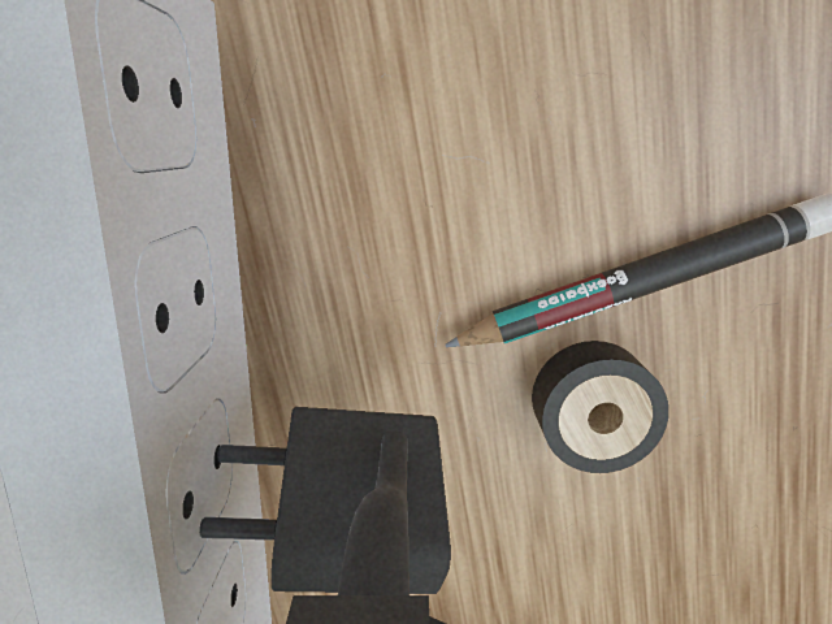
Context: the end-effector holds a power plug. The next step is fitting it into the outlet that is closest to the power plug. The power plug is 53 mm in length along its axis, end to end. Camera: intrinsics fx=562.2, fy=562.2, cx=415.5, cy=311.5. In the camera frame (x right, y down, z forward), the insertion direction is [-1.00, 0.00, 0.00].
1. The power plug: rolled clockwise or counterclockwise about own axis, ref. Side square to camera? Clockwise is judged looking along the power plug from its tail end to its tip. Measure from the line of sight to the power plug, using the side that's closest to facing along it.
clockwise
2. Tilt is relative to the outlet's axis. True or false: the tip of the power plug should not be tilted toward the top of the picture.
True
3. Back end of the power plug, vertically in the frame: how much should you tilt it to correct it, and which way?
3°, up
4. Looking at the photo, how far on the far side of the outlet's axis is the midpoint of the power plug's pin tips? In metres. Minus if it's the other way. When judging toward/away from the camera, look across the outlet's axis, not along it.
0.0014
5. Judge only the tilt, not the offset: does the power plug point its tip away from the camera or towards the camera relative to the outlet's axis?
towards
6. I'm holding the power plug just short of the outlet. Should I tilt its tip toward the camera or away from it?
Away from the camera.
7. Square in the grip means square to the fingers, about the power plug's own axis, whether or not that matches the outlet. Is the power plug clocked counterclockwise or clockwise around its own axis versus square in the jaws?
counterclockwise
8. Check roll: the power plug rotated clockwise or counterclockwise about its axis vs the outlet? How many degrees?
counterclockwise, 24 degrees
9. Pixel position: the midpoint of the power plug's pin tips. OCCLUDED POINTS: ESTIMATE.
(210, 488)
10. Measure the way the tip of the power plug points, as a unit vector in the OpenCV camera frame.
[-0.98, -0.10, -0.16]
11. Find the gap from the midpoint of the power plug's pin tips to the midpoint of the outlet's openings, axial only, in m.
0.0012 m
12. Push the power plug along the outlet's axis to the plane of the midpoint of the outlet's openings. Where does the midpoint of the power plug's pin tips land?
(205, 488)
